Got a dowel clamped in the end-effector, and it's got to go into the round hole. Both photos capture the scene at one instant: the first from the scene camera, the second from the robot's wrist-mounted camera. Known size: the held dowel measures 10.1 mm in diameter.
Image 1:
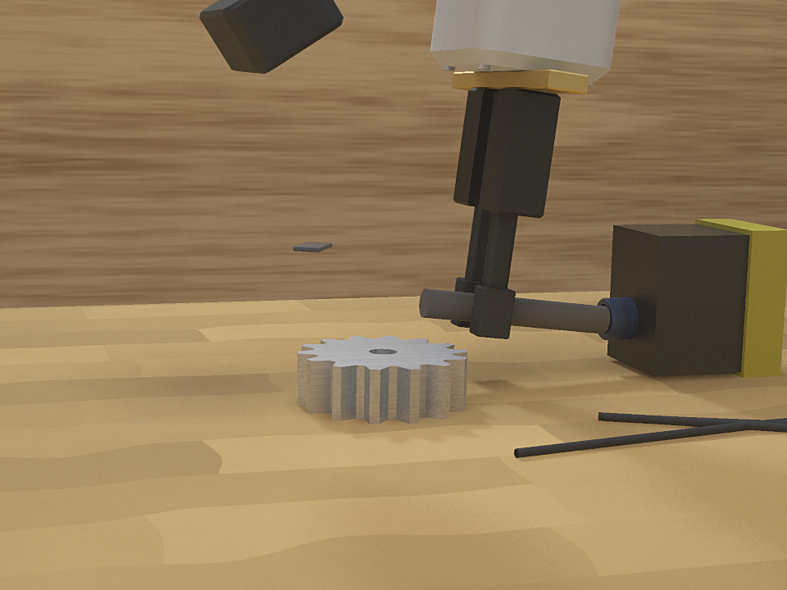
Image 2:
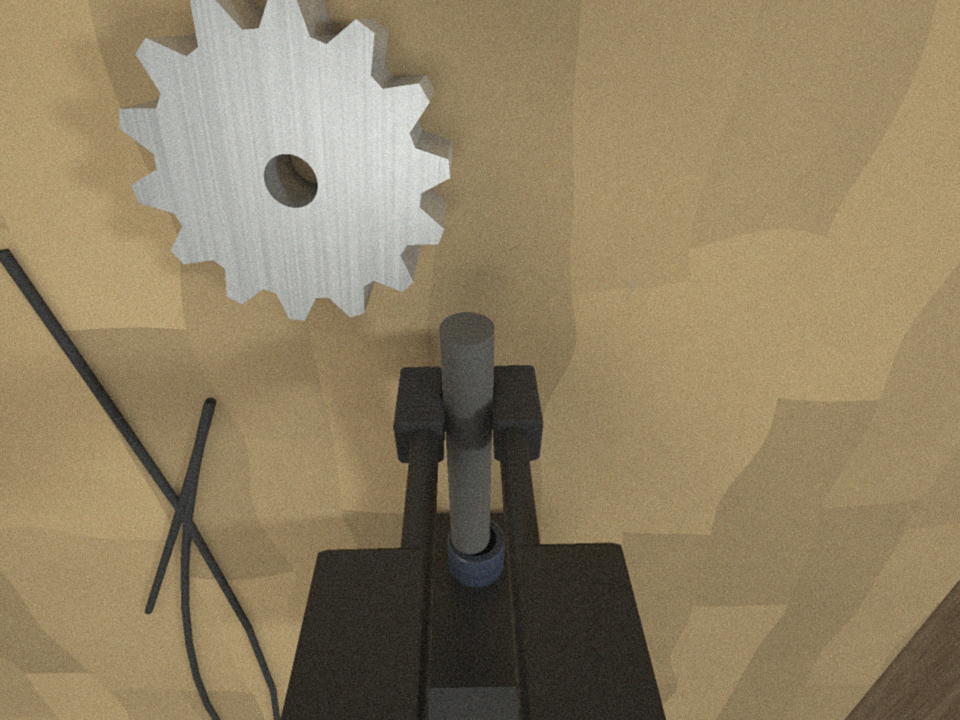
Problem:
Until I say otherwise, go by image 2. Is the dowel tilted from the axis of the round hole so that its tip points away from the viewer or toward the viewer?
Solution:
Away
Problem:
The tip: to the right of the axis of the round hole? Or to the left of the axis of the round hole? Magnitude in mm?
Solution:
1.5 mm left
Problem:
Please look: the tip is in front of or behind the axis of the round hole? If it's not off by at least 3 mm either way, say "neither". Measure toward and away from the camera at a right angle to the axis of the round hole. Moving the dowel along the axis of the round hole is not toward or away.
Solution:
neither
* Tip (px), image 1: [603, 320]
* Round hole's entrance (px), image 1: [603, 319]
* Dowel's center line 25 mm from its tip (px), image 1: [540, 314]
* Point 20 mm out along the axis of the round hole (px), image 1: [552, 320]
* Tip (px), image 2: [470, 536]
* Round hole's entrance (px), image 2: [476, 538]
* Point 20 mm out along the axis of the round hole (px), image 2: [476, 485]
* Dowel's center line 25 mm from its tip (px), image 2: [469, 478]
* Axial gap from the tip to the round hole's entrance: 0.8 mm
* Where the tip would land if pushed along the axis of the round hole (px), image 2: [470, 538]
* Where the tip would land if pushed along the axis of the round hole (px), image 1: [605, 320]
